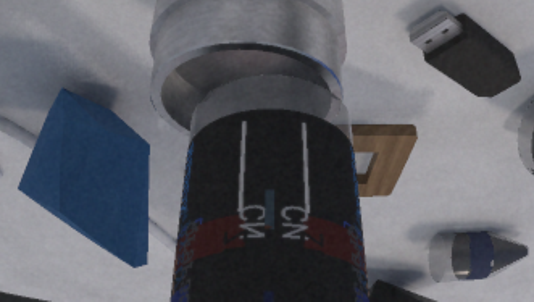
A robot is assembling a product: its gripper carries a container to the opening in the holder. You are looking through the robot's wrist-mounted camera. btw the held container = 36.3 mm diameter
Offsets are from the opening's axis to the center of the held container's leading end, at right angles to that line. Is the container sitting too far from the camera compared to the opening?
No
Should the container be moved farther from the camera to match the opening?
Yes
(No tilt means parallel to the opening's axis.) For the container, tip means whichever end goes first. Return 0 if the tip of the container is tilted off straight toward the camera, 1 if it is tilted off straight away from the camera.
1
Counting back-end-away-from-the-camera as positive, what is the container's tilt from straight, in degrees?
-7.2 degrees
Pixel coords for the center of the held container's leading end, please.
(271, 122)
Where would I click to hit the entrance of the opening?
(246, 102)
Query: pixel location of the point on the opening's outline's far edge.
(246, 144)
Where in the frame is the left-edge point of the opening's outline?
(161, 99)
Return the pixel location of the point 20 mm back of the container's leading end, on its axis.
(270, 195)
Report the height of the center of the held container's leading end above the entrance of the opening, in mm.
7.4 mm
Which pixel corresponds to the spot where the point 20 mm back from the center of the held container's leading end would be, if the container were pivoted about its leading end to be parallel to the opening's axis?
(270, 200)
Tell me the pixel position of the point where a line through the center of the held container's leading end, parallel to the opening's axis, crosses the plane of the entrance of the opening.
(271, 96)
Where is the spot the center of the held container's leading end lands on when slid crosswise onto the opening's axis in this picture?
(245, 128)
